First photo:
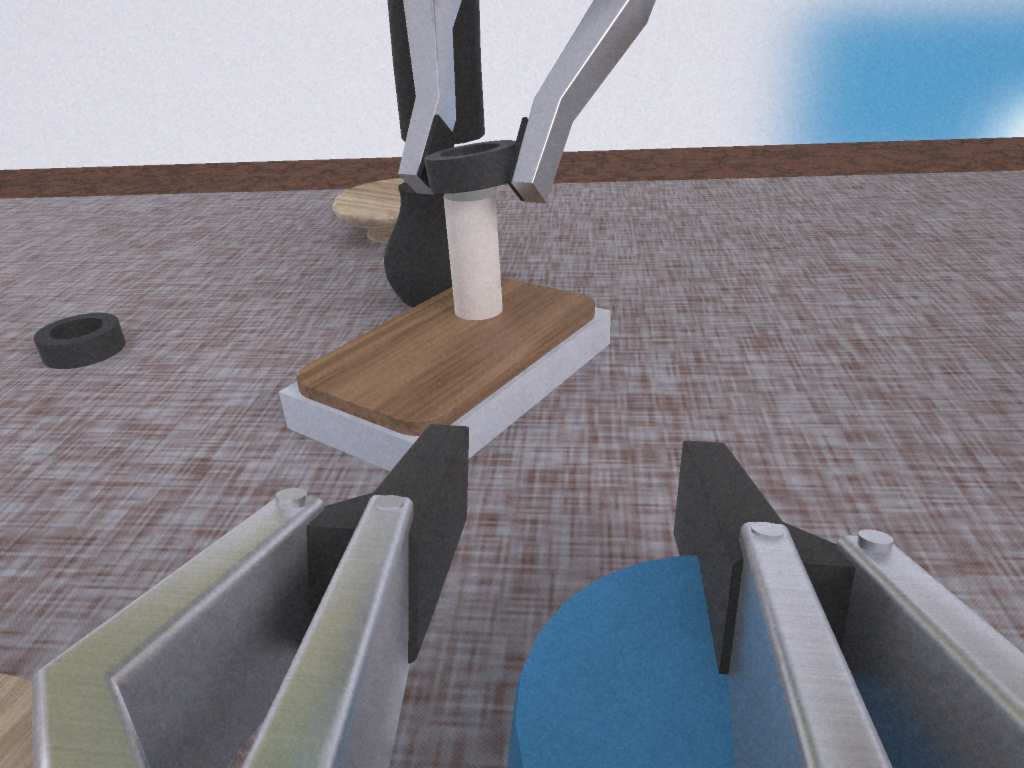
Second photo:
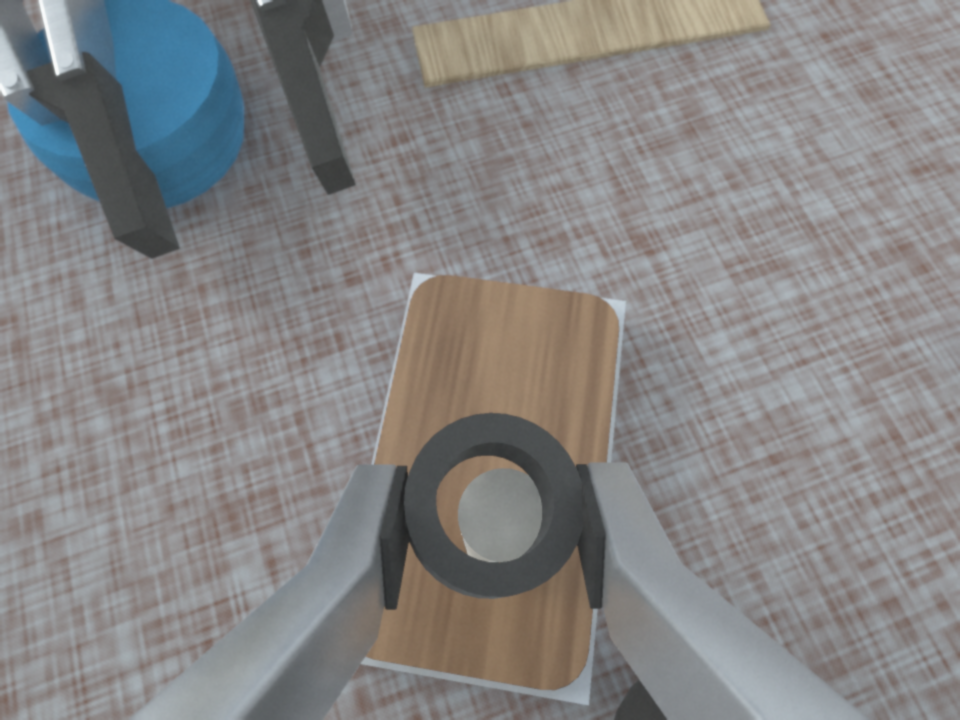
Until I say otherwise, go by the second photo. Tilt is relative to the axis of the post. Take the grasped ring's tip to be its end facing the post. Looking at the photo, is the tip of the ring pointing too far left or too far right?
It's pointing too far left.
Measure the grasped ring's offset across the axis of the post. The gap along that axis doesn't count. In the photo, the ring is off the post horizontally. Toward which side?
The left side
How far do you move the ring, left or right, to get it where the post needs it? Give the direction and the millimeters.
2.8 mm right
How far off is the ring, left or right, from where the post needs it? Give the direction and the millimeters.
2.8 mm left
